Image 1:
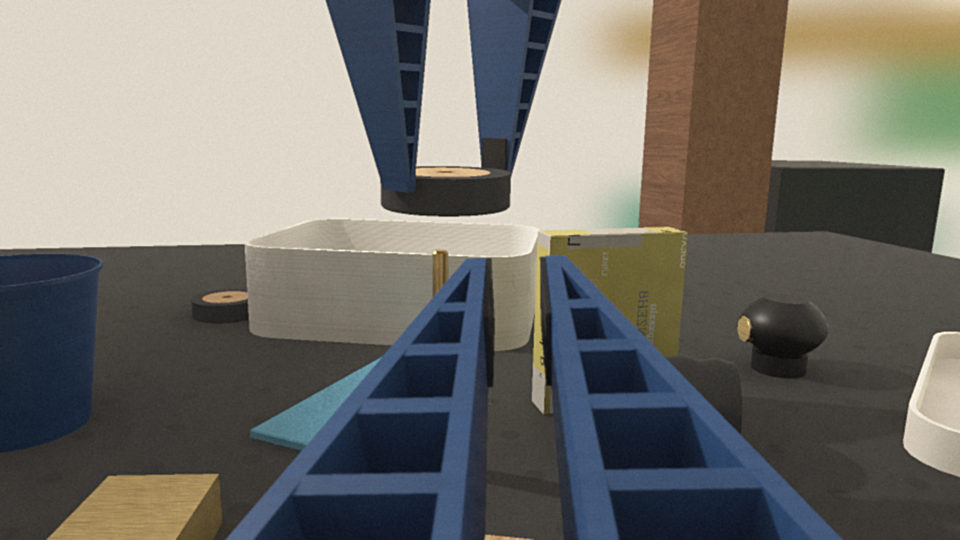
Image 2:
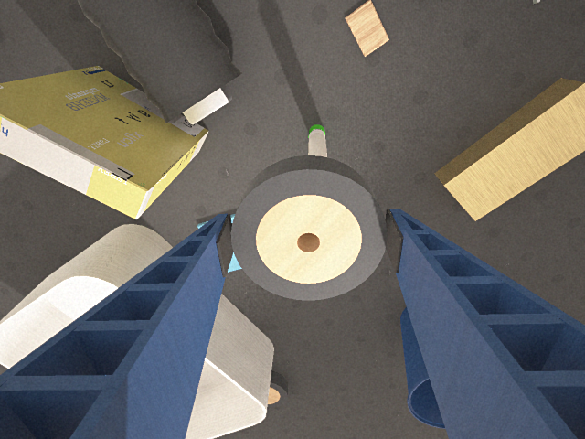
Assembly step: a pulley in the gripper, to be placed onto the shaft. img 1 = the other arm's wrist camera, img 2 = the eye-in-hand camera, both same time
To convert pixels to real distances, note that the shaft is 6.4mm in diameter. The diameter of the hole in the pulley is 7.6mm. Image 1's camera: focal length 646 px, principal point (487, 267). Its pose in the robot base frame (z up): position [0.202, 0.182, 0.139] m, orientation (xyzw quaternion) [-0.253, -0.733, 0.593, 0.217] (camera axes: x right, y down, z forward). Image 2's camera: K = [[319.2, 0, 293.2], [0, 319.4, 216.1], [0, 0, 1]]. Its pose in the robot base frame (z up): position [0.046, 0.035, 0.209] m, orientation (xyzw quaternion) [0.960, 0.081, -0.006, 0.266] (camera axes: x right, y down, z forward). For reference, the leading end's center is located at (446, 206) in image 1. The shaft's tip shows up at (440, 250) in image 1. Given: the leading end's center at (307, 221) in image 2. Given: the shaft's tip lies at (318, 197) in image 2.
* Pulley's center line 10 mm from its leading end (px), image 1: (446, 181)
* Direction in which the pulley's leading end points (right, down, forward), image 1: [-0.02, 0.97, 0.24]
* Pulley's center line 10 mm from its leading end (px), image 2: (308, 236)
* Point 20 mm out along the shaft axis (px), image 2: (319, 223)
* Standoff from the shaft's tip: 16.8 mm
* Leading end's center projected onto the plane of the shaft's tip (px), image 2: (308, 200)
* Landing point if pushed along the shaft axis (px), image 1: (445, 248)
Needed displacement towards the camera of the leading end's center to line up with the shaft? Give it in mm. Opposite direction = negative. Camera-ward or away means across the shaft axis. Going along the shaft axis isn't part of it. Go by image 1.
3.8
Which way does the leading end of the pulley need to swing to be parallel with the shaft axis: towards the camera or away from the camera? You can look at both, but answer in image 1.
Towards
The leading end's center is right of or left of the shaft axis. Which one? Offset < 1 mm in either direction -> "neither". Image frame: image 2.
Left
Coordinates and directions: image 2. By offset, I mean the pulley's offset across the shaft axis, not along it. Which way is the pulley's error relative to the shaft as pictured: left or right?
Left
